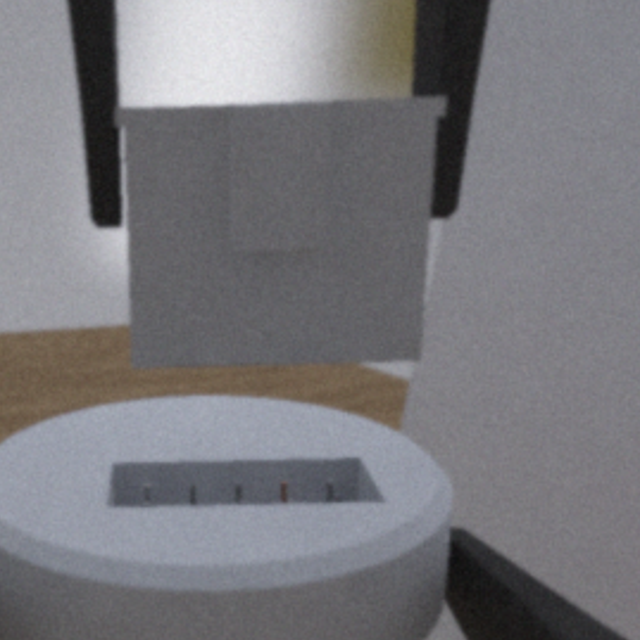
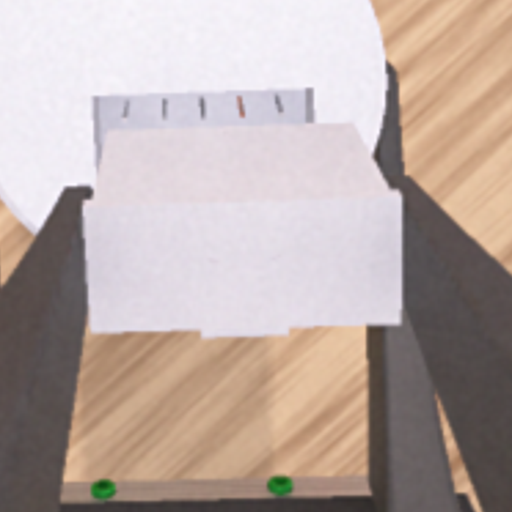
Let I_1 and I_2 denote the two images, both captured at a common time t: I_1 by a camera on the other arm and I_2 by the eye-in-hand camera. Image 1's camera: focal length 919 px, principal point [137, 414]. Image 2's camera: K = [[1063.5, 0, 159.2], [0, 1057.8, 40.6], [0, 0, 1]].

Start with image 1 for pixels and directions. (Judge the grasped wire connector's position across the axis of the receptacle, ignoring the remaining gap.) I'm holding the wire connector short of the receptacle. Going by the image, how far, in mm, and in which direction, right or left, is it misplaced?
3 mm, right
